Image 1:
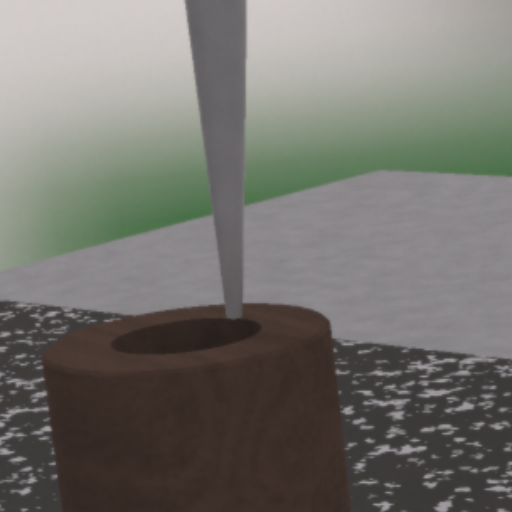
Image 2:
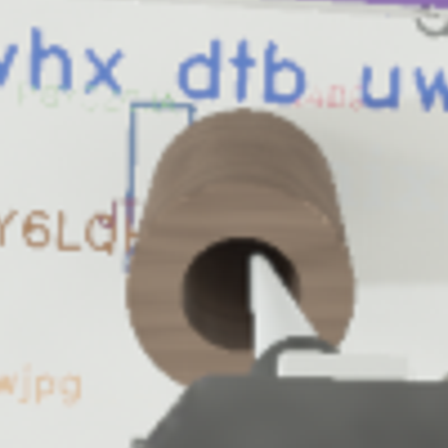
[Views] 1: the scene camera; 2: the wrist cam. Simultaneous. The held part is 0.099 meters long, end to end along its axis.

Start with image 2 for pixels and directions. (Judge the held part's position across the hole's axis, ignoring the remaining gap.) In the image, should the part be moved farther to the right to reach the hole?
No
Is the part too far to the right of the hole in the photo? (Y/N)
Y
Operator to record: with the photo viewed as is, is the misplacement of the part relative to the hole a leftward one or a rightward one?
Rightward
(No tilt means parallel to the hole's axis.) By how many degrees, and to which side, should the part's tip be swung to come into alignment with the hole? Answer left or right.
4.5 degrees, right
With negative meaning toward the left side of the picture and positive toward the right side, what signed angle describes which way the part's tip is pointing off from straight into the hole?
-4.5°
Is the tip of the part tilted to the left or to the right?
The tip is tilted to the left.
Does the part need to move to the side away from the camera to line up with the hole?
Yes
